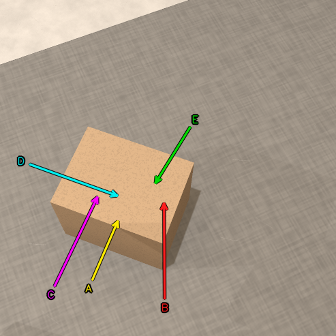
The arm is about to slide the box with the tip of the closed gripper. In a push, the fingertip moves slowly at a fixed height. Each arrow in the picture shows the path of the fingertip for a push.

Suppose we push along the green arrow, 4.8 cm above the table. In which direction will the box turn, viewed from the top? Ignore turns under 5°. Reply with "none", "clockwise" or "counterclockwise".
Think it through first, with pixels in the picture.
The push goes from [189, 127] to [155, 182].
In the picture, it goes mostly down.
The center of mass is at [126, 200]. Projected to the push's height, it's at [124, 190].
The push's line passes right of the center of mass.
Pushing down, right of the center of mass, turns it clockwise.
Answer: clockwise
